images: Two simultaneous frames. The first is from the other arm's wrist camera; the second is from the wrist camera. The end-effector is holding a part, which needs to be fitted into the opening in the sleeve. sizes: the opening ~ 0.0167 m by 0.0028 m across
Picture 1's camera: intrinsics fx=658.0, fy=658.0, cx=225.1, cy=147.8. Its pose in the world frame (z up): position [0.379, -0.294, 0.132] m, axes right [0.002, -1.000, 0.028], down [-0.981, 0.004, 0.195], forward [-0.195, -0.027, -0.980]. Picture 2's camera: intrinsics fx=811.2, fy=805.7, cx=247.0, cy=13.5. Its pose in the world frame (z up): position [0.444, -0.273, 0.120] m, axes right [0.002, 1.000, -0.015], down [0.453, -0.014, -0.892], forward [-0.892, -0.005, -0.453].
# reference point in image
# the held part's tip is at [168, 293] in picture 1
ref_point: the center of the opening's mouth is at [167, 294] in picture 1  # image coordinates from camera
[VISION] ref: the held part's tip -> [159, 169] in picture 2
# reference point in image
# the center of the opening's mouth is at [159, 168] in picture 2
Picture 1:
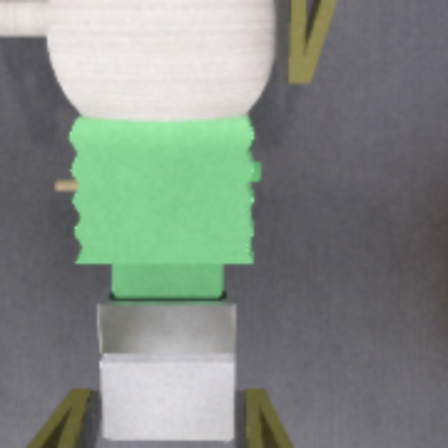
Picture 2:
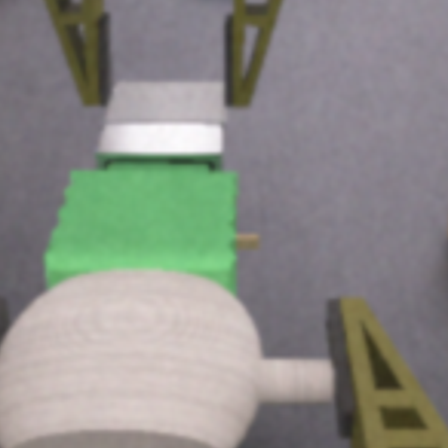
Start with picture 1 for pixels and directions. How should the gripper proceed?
It's lined up and straight, so guide it straight in.

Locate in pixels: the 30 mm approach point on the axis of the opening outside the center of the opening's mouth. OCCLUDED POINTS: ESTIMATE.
[163, 99]

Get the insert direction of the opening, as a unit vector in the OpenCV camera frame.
[0.00, 0.98, 0.22]

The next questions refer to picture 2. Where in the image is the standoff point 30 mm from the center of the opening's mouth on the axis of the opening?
[137, 307]

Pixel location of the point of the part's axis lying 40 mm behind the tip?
[128, 373]

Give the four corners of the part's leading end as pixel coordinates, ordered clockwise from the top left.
[110, 163], [207, 164], [207, 176], [111, 175]

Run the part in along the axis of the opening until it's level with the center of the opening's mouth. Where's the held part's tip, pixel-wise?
[159, 169]

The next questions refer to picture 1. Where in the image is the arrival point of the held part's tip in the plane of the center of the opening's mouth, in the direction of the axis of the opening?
[168, 294]
